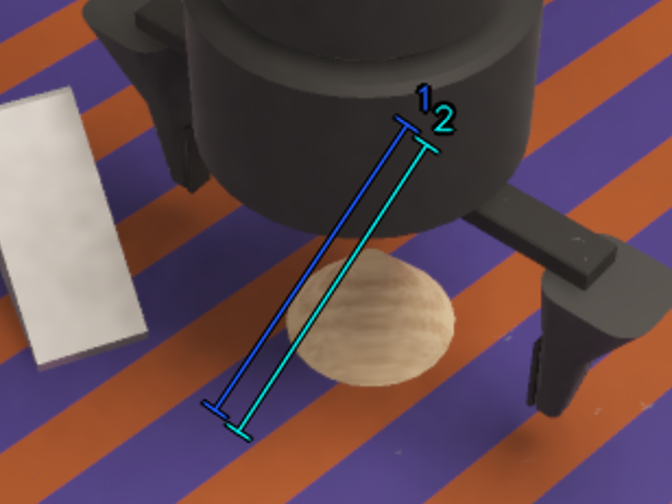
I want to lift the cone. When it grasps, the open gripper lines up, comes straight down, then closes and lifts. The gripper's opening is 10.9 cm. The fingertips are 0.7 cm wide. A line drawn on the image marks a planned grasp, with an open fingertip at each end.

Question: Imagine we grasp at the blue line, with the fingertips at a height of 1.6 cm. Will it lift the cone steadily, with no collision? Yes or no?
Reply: No
